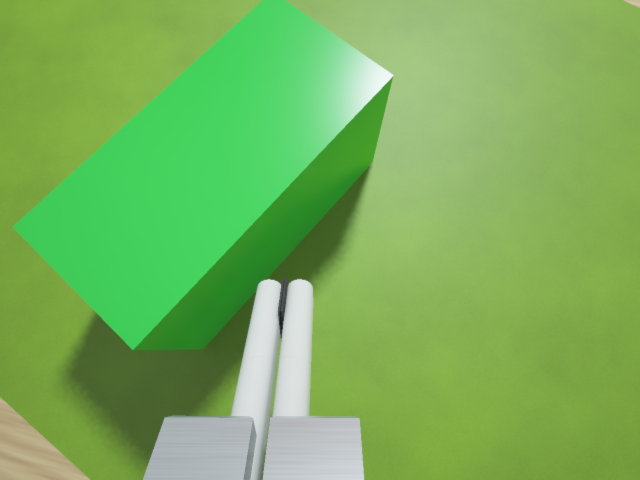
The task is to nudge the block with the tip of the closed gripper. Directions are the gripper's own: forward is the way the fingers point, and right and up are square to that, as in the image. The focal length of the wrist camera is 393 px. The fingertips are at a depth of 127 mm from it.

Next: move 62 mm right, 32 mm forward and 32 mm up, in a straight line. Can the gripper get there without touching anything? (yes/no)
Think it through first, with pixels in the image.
Path of the gripper's tip: (286, 293) to (469, 158)
Height above the table: 65 mm to 70 mm
Nothing is in the way.
Answer: yes

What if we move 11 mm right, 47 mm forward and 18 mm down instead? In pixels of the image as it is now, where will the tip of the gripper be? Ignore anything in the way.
(321, 251)

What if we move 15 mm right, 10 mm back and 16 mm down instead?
(331, 350)

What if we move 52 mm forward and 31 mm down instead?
(299, 267)

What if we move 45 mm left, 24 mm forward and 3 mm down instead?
(174, 255)

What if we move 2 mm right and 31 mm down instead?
(296, 355)

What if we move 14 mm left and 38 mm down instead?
(255, 368)

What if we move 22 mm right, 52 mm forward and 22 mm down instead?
(345, 250)

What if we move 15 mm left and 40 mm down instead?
(255, 371)
